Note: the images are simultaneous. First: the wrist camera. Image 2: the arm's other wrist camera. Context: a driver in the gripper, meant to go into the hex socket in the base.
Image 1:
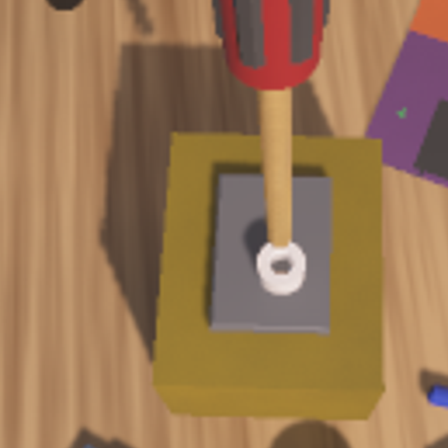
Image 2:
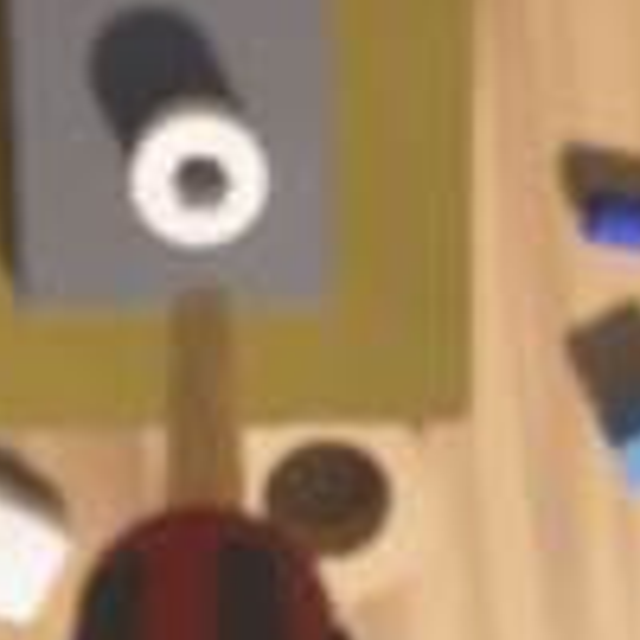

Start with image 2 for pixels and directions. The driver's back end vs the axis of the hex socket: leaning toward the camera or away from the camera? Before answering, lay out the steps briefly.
Leading end at [203, 311]
50 mm back along its center line: [203, 484]
If it were straight, that would be at [217, 527]
The difference has a component of 43.1 px toward the camera
At about 12.64 px/mm, that's 43.1 / 12.64 = 3.4 mm
Its back end leans asin(3.4 / 50) = 4° that way, so its leading end points away from the camera
Answer: Toward
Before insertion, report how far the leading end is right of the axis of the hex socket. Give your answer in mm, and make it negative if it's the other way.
-0.5
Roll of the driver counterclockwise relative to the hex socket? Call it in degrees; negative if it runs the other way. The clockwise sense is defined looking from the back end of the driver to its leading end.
1
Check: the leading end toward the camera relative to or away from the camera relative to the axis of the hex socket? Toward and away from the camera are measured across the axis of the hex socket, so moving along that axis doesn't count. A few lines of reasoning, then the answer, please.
Image 2: leading end at [203, 311], hex socket at [198, 181]
Image 1: leading end at [280, 238], hex socket at [281, 262]
Let g be the gap along the axis, d the offset away from image 2's camera, and s the offset to the right in image 2
s ≈ -0.5 mm
In image 2 it looks 12.1 mm out along the axis: 0.27 g + 0.96 d = 12.1
In image 1 it looks 5.8 mm out along the axis: 0.32 g - 0.95 d + 0.03 s = 5.8
Solving: g = 30.3 mm, d = 4.1 mm
Answer: Away
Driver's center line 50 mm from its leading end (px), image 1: [276, 135]
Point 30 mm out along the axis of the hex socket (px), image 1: [281, 224]
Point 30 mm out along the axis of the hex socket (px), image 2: [205, 268]
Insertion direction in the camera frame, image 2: [0.03, -0.27, 0.96]
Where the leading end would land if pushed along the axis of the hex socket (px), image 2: [197, 219]
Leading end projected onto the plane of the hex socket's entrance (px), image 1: [279, 276]
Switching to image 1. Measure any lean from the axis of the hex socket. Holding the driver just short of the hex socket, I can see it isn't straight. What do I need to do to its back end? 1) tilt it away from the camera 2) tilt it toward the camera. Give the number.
2
